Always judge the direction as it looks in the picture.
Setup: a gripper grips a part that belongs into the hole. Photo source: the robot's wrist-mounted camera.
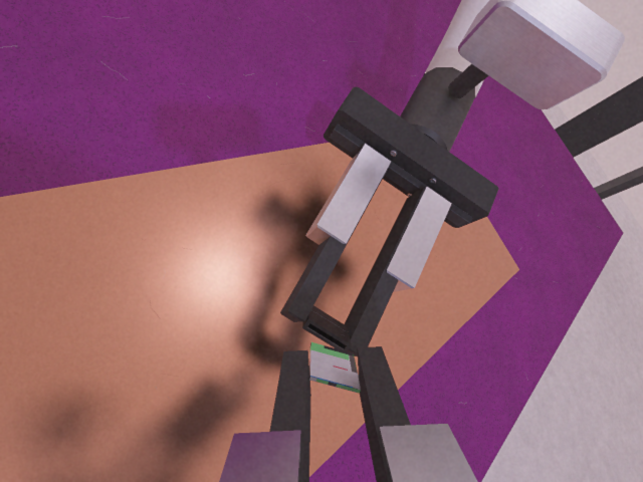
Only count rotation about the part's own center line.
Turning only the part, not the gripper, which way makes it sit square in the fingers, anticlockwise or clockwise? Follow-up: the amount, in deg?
anticlockwise, 20°
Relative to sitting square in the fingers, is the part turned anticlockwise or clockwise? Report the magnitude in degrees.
clockwise, 20°
